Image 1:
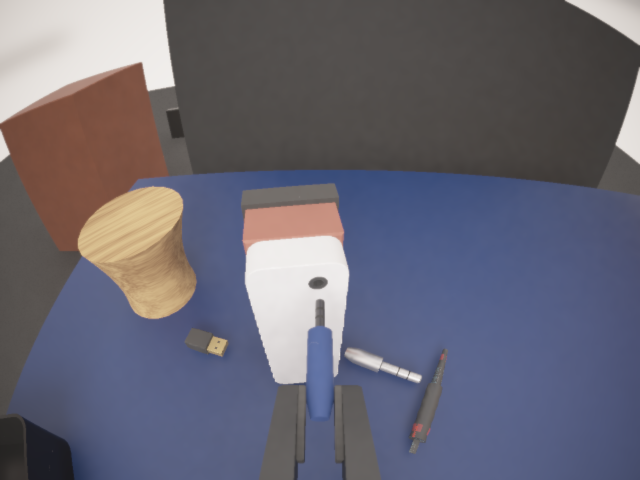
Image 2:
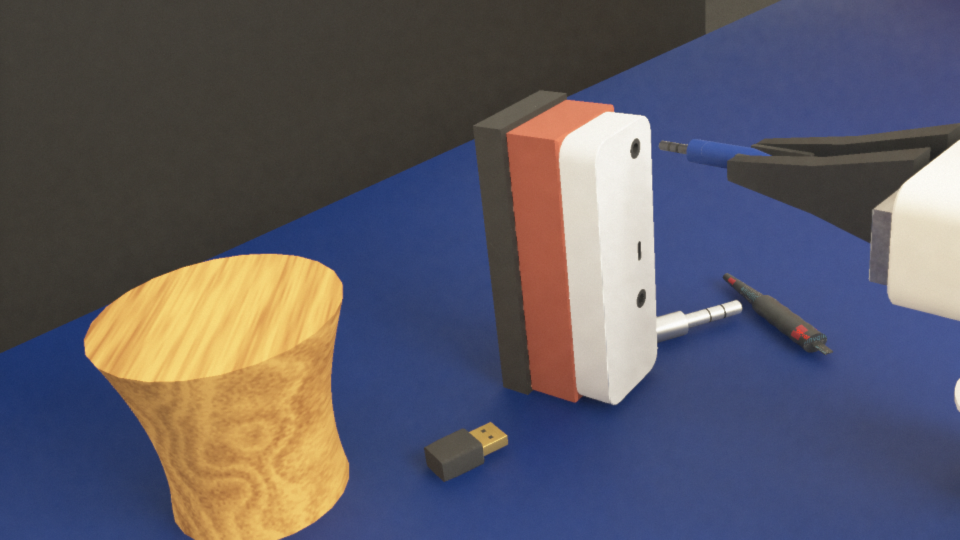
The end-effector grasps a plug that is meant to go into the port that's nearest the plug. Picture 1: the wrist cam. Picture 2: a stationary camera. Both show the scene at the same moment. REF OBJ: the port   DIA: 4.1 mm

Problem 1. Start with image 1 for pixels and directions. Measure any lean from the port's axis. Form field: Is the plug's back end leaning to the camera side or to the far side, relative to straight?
The back end leans 2° to the camera side.
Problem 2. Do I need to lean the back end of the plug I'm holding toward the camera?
No.
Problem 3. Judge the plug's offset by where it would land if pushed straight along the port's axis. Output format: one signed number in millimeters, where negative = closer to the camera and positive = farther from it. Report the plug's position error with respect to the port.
-3.1
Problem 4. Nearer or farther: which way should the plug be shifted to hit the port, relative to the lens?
Farther
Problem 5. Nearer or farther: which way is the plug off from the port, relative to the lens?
Nearer
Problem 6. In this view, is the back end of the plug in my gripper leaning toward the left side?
Yes
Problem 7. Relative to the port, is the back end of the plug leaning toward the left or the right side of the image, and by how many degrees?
Toward the left side, 7 degrees
